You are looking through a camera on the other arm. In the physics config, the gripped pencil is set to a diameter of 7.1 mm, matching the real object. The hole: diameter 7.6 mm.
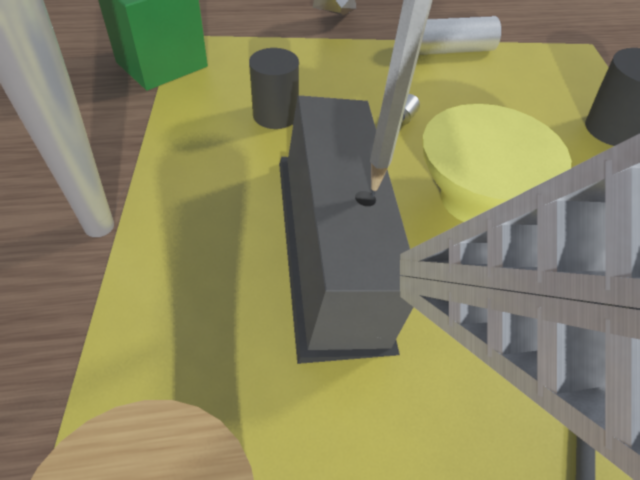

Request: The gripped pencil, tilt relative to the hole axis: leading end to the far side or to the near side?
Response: far side
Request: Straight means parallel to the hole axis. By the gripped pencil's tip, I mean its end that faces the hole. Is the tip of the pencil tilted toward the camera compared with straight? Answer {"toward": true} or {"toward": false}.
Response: {"toward": false}
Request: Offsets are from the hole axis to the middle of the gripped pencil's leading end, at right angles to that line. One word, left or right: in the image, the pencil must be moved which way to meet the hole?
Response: left
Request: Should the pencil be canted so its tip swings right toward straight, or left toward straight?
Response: Left
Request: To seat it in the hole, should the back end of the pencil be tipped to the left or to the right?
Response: right
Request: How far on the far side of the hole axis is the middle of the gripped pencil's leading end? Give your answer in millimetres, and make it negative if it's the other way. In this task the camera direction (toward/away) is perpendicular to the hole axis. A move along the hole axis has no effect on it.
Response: +1.9
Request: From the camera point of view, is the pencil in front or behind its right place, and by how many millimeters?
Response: Behind, 1.9 mm
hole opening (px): (365, 198)
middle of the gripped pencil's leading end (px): (372, 196)
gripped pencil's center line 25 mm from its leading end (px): (385, 141)
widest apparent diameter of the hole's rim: 22 px
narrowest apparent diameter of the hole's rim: 15 px
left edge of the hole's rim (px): (355, 195)
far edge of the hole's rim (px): (367, 191)
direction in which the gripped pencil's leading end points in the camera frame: [-0.08, 0.62, 0.78]
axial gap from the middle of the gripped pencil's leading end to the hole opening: 0.2 mm
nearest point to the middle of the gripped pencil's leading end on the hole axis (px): (365, 198)
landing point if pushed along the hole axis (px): (372, 196)
